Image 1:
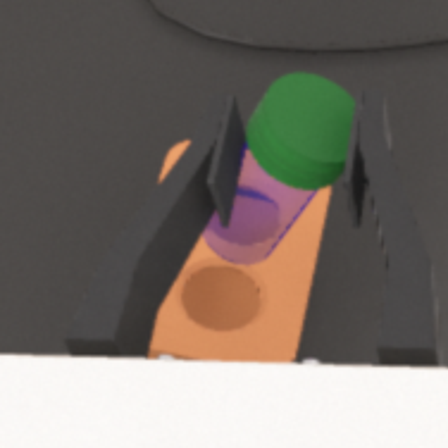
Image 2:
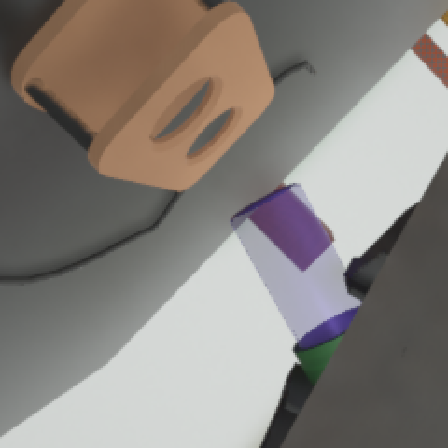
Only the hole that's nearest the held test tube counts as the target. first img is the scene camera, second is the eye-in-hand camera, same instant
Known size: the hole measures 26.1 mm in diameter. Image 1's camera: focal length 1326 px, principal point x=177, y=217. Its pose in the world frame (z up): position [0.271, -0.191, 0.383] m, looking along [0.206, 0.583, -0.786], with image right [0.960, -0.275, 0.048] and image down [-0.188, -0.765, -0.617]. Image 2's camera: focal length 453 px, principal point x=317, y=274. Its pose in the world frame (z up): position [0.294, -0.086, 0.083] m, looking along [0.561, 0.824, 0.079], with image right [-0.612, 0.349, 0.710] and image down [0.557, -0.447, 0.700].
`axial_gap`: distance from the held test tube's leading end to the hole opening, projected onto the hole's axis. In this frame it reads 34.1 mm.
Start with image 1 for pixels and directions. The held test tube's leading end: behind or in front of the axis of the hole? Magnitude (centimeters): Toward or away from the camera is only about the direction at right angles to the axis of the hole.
0.0 cm
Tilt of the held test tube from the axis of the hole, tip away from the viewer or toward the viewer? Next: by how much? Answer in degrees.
2 degrees away
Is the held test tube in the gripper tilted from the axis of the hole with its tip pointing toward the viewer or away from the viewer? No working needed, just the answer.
Away
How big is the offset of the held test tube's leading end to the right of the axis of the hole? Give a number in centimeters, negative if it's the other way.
0.2
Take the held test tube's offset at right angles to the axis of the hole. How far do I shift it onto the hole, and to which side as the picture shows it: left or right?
2 mm to the left
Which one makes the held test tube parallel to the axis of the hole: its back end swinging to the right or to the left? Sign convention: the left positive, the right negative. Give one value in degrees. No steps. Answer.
17
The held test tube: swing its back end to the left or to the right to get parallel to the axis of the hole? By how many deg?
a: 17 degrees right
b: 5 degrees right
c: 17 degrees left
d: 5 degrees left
c
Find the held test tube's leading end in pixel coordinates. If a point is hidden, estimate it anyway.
x=236, y=231
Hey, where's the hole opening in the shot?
x=221, y=294
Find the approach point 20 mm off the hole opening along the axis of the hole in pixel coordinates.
x=226, y=257
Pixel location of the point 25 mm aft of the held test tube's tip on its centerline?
x=268, y=186
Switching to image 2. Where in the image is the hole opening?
x=187, y=115
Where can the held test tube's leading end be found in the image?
x=263, y=200
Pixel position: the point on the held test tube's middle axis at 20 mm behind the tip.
x=294, y=257
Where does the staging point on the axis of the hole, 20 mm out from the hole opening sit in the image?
x=235, y=163
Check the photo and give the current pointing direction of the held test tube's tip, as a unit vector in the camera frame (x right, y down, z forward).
[-0.47, -0.87, -0.10]
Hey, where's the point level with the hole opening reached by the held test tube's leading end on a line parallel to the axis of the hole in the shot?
x=182, y=120
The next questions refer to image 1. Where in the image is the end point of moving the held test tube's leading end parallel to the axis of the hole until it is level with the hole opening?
x=227, y=296
